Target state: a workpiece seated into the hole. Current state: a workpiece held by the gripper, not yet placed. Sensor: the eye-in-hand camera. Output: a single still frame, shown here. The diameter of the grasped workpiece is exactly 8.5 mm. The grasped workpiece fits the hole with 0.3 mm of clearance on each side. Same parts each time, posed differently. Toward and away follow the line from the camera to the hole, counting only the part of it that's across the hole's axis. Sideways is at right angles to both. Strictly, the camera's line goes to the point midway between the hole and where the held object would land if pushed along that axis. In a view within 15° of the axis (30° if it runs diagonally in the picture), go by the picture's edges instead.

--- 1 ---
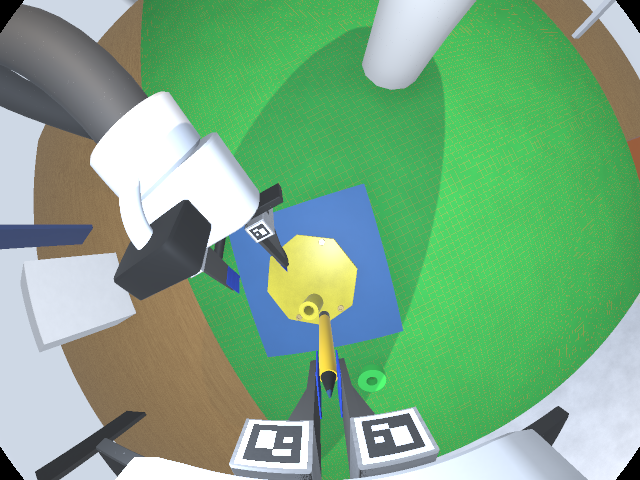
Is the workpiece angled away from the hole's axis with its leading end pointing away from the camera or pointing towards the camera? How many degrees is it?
5° away
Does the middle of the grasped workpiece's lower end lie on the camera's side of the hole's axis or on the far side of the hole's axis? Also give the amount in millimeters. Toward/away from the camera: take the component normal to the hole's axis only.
12 mm to the camera's side
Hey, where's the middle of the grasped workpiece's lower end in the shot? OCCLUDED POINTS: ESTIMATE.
(324, 315)

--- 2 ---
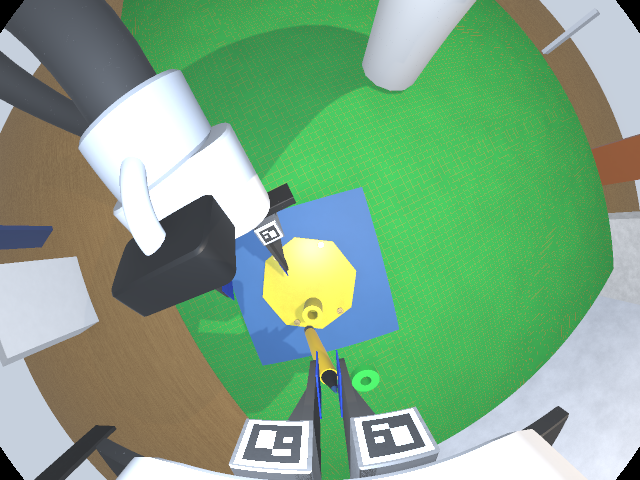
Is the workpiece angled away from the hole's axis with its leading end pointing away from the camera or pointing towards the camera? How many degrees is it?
9° away
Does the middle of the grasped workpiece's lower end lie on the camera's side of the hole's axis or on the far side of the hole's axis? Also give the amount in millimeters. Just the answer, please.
6 mm to the far side
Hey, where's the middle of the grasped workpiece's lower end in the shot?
(309, 330)

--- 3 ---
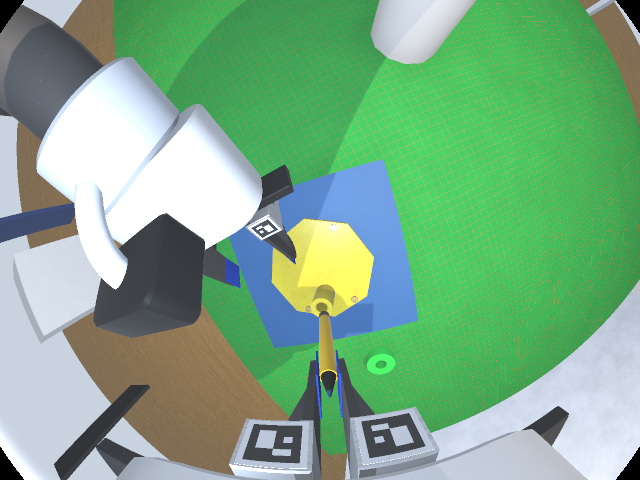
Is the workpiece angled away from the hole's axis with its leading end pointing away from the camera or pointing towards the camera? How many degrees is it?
13° away
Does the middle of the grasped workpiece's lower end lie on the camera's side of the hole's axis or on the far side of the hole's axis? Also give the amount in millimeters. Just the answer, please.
3 mm to the far side
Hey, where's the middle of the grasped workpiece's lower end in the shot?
(324, 315)
